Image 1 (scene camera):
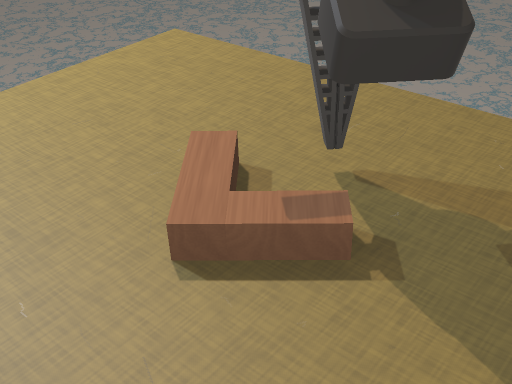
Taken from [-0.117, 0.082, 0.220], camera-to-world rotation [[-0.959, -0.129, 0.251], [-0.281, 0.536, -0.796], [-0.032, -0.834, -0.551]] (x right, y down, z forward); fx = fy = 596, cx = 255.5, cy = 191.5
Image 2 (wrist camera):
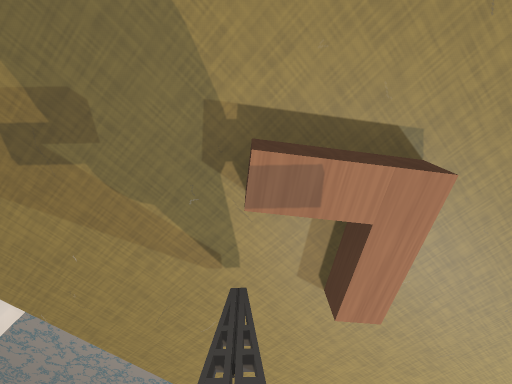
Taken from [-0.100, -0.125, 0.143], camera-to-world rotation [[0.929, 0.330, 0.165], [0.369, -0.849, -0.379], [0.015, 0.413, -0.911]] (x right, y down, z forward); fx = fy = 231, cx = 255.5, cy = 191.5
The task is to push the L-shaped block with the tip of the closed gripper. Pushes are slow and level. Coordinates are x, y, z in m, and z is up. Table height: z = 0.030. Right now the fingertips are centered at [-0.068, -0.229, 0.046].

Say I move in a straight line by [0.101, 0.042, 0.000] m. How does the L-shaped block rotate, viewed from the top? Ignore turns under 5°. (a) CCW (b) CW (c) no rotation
a

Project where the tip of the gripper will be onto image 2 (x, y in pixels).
[427, 290]

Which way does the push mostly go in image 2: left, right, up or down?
right

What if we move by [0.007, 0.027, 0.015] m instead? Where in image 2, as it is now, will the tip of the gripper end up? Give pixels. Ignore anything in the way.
[270, 285]

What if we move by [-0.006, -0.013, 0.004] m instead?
[221, 312]
